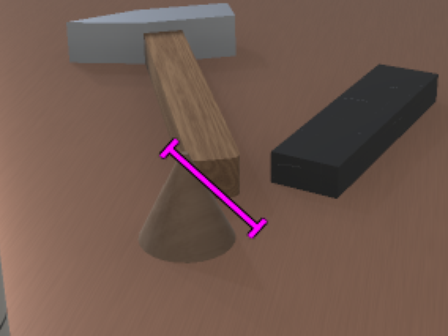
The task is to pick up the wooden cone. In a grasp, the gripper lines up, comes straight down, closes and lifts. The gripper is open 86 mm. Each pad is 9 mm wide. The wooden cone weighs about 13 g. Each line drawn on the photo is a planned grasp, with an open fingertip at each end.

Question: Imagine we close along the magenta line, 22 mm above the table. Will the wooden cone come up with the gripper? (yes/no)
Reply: no
